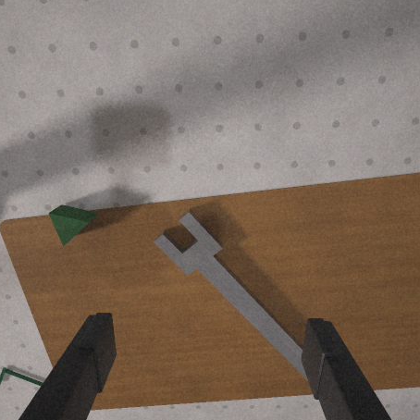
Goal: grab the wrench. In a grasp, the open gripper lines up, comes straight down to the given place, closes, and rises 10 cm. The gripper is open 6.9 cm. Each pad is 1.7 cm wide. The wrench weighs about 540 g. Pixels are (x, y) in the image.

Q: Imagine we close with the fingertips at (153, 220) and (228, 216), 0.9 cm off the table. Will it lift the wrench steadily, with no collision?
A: No
